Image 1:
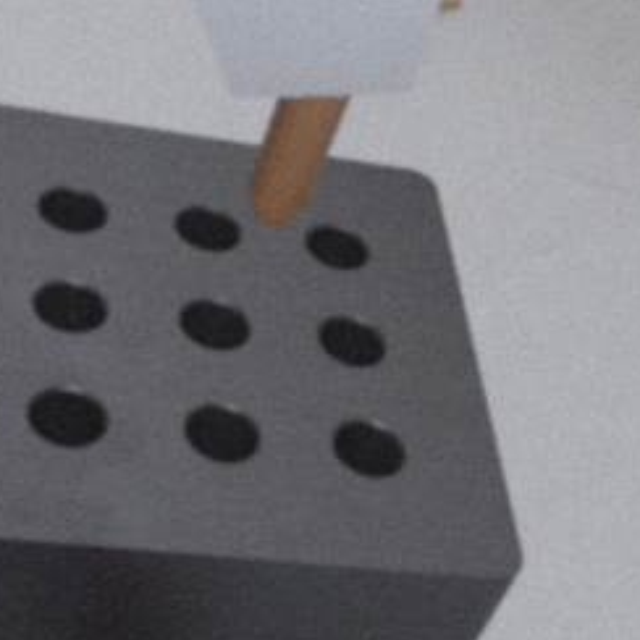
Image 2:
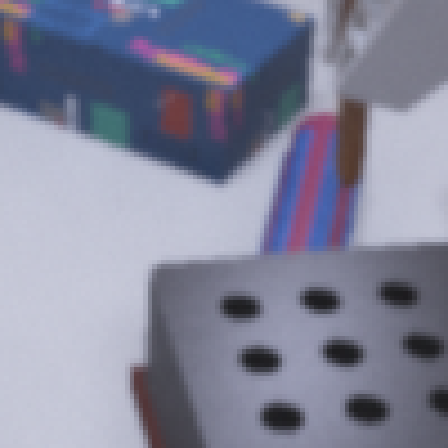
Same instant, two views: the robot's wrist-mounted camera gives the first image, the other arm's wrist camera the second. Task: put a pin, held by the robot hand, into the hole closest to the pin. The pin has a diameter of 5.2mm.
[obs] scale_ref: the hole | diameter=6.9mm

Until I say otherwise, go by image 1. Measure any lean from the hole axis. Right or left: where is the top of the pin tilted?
right
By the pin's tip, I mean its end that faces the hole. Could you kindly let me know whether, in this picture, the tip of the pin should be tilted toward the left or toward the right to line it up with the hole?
The tip should be tilted toward the right.
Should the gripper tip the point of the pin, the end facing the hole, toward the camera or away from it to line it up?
Toward the camera
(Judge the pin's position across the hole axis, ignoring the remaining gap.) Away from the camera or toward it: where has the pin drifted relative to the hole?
Away from it
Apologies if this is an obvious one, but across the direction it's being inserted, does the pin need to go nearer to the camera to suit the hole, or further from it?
nearer
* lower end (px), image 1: (268, 215)
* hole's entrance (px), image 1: (222, 432)
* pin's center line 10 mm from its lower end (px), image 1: (303, 126)
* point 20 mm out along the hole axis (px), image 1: (276, 276)
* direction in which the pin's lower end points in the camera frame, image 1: [-0.30, 0.62, 0.72]
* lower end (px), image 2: (348, 184)
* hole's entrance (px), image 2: (320, 300)
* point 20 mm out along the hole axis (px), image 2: (332, 205)
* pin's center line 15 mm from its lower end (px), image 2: (354, 103)
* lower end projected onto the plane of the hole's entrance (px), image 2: (332, 305)
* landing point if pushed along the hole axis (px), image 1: (202, 417)
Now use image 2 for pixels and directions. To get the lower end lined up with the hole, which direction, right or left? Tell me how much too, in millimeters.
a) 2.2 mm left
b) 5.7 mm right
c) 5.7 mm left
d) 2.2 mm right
a
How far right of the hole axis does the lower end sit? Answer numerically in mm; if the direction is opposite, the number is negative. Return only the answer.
+2.2
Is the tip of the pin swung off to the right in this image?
Yes.
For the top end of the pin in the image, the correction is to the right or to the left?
right
